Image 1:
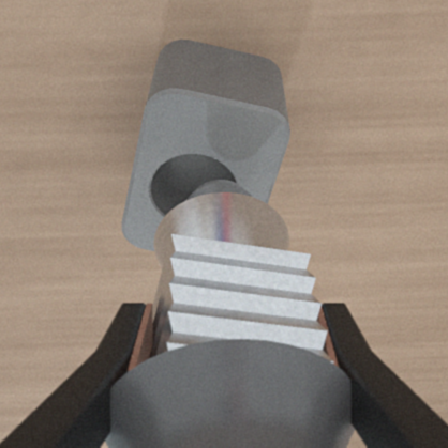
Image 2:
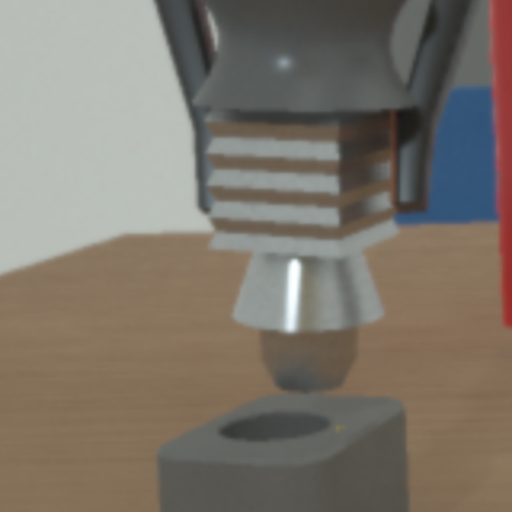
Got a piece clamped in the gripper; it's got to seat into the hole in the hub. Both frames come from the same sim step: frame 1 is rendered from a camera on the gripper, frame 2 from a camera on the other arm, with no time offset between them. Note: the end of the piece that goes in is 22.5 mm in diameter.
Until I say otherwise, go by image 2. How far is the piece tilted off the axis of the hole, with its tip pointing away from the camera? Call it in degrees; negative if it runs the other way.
4
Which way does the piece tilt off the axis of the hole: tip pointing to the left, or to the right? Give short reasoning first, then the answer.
Tip at [309, 382]
50 mm back along its center line: [307, 170]
If it were straight, that would be at [299, 169]
The difference has a component of 7.8 px to the right
At about 4.43 px/mm, that's 7.8 / 4.43 = 1.8 mm
Its rear end leans asin(1.8 / 50) = 2° that way, so its tip points to the left
So: Left
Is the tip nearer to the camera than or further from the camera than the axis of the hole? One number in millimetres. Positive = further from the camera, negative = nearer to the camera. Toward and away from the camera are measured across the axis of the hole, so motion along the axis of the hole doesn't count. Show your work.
Image 2: tip at [309, 382], hole at [275, 425]
Image 1: tip at [219, 202], hole at [193, 191]
Let g be the gap along the axis, d the offset away from image 2's camera, and s the offset to the right in image 2
s ≈ 8.3 mm
In image 2 it looks 9.2 mm out along the axis: 0.97 g + 0.24 d = 9.2
In image 1 it looks 2.3 mm out along the axis: 0.59 g - 0.76 d - 0.27 s = 2.3
Solving: g = 9.2 mm, d = 1.2 mm
So: 1.2
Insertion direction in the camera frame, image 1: [0.00, -0.50, 0.87]
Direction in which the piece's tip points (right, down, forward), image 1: [-0.05, -0.55, 0.83]
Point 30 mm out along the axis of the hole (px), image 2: [268, 297]
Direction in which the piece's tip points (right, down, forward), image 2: [-0.02, 0.99, 0.16]
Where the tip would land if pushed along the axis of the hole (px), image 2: [311, 421]
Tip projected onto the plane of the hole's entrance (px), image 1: [220, 182]
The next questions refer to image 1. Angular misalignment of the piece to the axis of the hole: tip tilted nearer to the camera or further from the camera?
Nearer
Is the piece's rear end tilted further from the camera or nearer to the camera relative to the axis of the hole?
Further
